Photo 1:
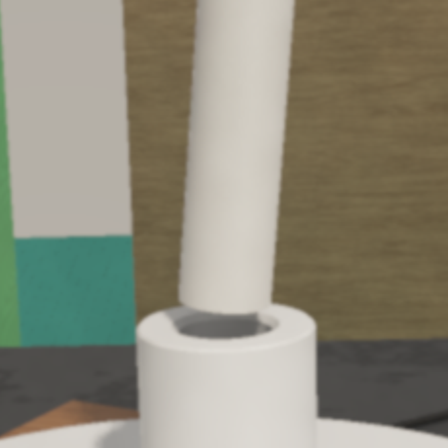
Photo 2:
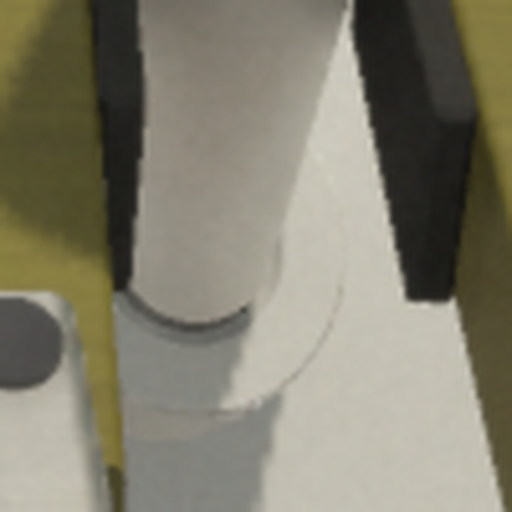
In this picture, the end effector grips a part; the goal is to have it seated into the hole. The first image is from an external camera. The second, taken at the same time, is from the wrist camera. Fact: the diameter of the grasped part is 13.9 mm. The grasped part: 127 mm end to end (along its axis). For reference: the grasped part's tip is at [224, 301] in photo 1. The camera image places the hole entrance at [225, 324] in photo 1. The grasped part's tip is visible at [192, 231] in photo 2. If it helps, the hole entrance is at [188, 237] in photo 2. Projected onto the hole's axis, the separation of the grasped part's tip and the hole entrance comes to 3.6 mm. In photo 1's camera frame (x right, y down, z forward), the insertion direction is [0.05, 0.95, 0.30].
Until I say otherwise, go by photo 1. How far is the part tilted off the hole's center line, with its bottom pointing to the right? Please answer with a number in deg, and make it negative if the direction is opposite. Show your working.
Bottom at [224, 301]
30 mm back along its center line: [238, 104]
If it were straight, that would be at [218, 104]
The difference has a component of 19.6 px to the right
At about 6.82 px/mm, that's 19.6 / 6.82 = 2.9 mm
Its back end leans asin(2.9 / 30) = 6° that way, so its bottom points to the left
Answer: -6
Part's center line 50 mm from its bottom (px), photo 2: [216, 83]
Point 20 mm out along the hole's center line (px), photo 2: [216, 201]
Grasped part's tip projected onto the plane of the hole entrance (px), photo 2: [188, 237]
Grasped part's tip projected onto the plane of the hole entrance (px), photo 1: [225, 324]
